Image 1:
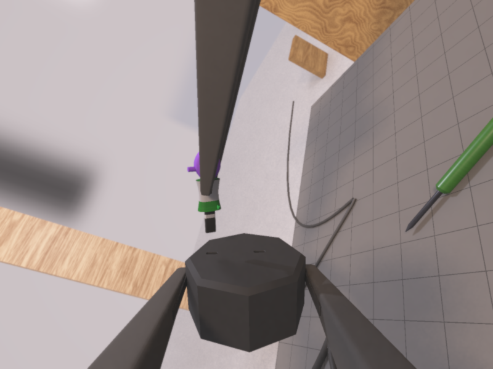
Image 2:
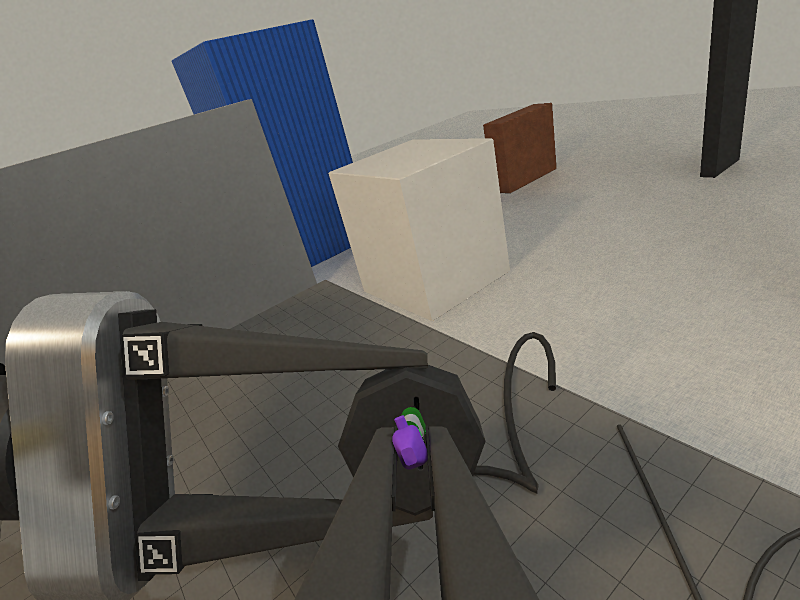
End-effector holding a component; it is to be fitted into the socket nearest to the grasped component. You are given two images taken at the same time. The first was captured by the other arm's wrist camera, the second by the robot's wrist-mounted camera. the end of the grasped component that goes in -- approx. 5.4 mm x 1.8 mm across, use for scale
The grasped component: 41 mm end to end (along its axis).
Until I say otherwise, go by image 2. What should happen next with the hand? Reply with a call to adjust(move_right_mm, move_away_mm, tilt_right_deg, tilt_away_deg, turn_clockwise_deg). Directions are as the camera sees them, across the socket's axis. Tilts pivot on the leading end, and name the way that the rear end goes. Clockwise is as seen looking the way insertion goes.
adjust(0.0, 0.1, 0, 0, 19)
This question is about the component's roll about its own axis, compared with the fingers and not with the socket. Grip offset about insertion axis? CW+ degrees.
-22°
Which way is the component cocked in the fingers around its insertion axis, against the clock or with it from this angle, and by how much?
Against the clock, 22°
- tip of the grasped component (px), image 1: (210, 231)
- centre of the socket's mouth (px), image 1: (212, 253)
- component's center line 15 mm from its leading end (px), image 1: (209, 203)
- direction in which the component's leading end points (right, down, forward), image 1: [0.02, 0.97, 0.23]
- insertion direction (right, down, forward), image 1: [0.02, 0.97, 0.23]
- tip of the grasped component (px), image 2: (415, 412)
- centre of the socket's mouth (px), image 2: (416, 404)
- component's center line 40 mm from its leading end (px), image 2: (409, 455)
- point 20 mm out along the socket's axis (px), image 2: (414, 420)
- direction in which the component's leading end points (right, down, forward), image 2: [0.08, -0.06, 0.99]
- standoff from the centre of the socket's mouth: 11.4 mm
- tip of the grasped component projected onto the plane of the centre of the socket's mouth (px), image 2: (416, 403)
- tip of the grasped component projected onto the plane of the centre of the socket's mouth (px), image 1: (211, 253)
